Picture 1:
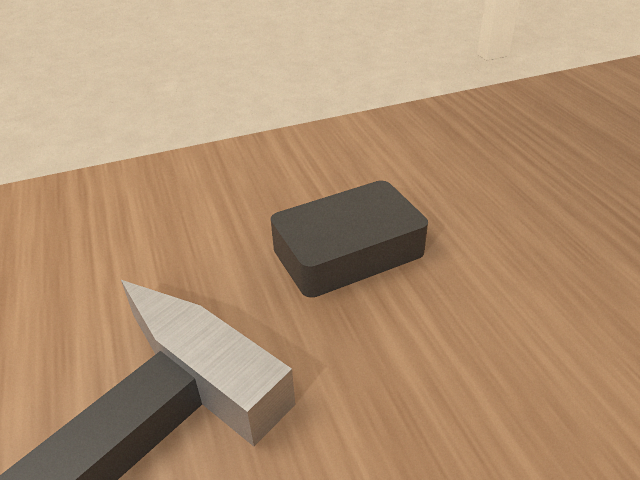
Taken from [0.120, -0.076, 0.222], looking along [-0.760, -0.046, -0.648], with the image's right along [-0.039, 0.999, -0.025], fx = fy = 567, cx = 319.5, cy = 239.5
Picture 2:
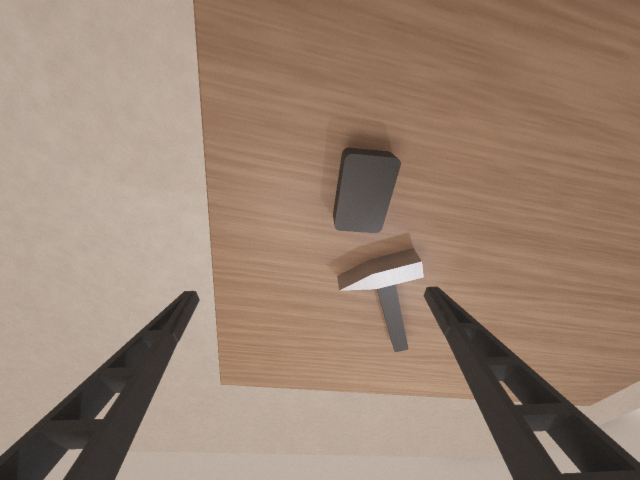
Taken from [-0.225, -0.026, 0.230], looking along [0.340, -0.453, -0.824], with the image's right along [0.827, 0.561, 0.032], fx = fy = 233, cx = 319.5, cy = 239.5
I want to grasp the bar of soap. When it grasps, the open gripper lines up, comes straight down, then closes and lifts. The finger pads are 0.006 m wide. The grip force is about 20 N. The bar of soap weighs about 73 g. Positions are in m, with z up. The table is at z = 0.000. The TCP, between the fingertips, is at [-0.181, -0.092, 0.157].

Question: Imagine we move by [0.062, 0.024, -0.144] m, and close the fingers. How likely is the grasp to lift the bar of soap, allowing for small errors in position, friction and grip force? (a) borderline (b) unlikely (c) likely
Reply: c
